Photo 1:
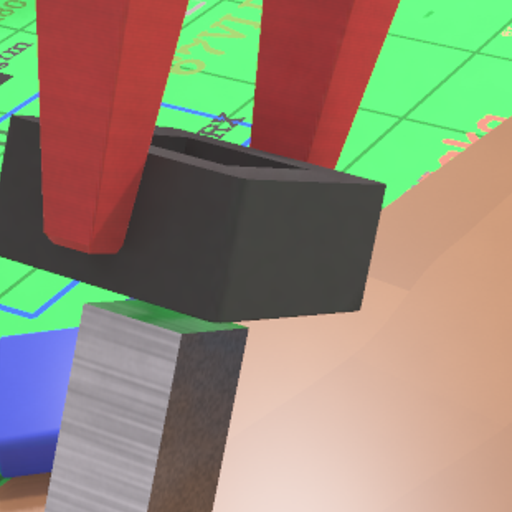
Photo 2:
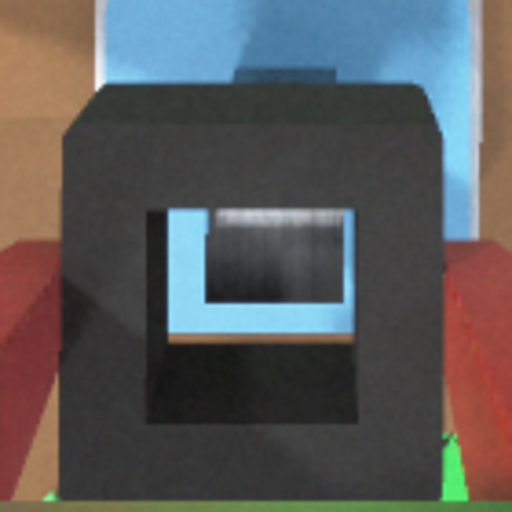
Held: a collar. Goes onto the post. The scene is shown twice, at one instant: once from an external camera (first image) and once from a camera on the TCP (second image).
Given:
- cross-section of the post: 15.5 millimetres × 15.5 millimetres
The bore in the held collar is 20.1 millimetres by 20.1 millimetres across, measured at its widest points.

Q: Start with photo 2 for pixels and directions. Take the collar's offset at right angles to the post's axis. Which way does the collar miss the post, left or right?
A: left
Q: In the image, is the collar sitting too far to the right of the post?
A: No
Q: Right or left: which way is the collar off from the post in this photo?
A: It's off to the left.
